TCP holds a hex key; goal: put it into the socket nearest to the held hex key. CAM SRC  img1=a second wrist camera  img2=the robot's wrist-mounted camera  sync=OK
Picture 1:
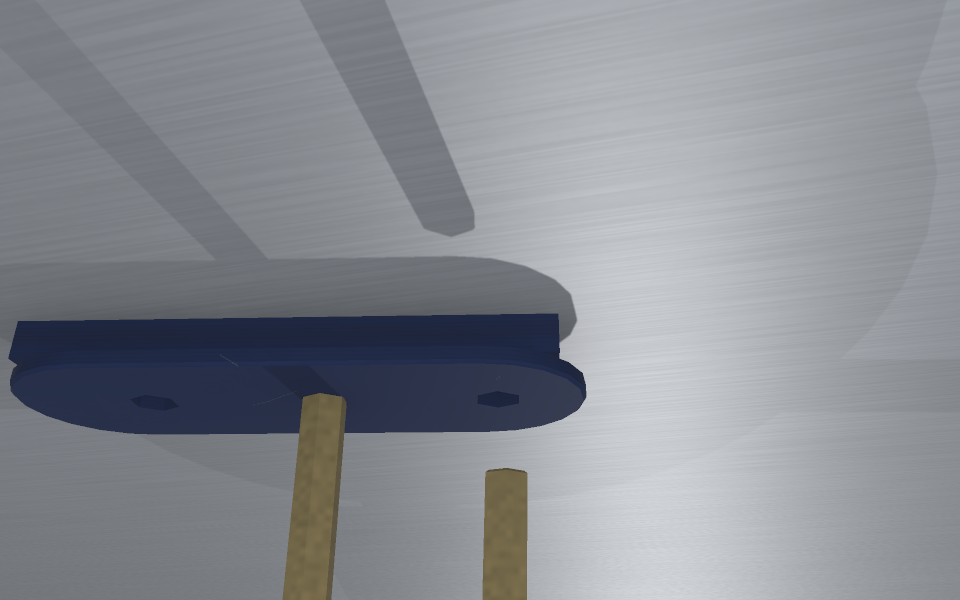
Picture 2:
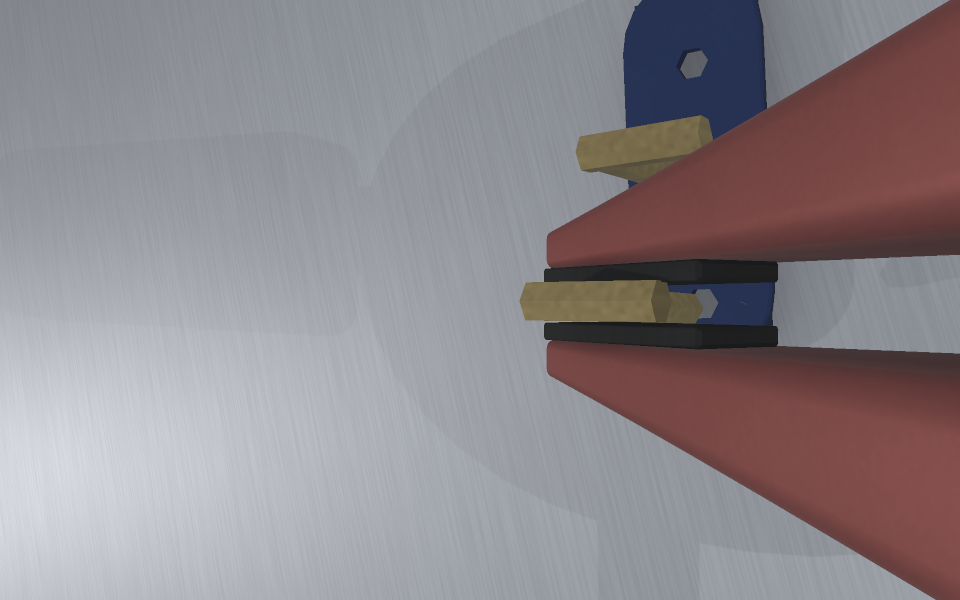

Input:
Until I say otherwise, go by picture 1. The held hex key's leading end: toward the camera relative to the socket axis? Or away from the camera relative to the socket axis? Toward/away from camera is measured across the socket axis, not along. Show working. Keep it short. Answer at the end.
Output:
Picture 1: tip at [506, 472], socket at [498, 399]
Picture 2: tip at [688, 308], socket at [701, 303]
Let g be the gap along the axis, d the offset away from picture 1's camera, and s the offset to the right in picture 1
s ≈ 0.9 mm
In picture 1 it looks 8.4 mm out along the axis: 0.94 g + 0.34 d = 8.4
In picture 2 it looks 2.1 mm out along the axis: 0.35 g + 0.94 d - 0.03 s = 2.1
Solving: g = 9.4 mm, d = -1.2 mm
=> Toward

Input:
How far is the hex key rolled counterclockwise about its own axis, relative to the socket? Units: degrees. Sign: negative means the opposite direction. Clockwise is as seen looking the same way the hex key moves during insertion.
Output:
-3

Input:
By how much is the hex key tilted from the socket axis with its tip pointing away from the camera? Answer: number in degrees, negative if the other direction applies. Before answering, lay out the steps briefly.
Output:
If it were straight, the hex key would be seen about 75° from end-on
It's seen about 77° from end-on
Its rear end leans 77 - 75 = 2° away from the camera, so its tip points toward the camera
=> -2

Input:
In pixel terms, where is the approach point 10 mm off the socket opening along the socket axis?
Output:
[498, 481]

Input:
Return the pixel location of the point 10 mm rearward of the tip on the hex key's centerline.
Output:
[504, 562]

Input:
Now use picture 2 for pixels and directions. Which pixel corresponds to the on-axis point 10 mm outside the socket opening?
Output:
[680, 303]

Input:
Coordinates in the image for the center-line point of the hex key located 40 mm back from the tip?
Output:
[562, 302]

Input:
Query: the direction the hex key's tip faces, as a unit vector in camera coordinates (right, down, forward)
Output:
[0.59, 0.03, 0.81]

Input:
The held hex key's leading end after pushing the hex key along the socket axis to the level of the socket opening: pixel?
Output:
[708, 308]

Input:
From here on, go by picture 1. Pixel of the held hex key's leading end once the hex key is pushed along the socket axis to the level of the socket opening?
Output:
[505, 396]
